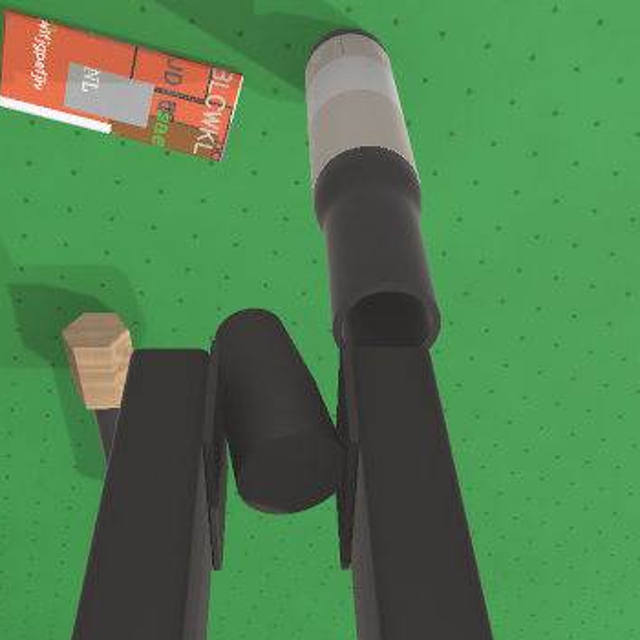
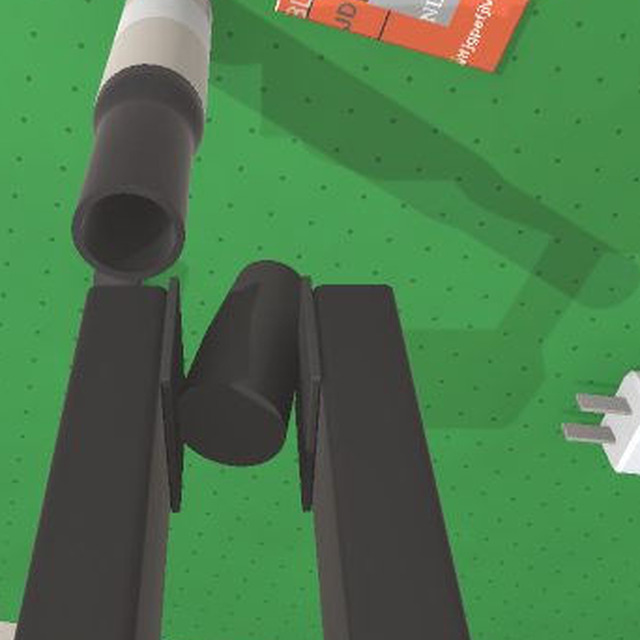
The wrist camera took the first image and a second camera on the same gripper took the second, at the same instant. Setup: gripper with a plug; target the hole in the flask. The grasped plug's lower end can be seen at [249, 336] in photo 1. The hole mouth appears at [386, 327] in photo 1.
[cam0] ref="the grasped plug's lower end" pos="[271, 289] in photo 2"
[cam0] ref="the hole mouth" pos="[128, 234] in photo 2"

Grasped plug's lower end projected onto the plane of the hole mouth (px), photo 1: [250, 304]
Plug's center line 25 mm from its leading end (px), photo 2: [233, 409]
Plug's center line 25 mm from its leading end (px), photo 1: [287, 459]
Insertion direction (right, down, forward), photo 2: [0.00, -0.60, 0.80]

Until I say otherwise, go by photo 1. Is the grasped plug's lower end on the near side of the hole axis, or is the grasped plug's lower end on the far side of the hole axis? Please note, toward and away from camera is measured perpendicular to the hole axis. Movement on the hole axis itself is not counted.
Near side

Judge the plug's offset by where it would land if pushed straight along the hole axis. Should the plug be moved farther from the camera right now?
Yes

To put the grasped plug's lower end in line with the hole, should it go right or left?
Right

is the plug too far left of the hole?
yes

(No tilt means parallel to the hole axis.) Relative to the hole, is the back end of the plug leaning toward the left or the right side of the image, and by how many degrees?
Toward the right side, 12 degrees
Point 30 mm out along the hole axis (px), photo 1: [408, 472]
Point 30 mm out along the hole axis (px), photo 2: [103, 367]
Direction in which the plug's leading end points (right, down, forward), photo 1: [-0.21, -0.63, 0.74]
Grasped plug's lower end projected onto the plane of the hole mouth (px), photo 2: [269, 259]

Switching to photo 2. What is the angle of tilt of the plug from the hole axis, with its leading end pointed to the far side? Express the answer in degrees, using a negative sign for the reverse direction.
-2
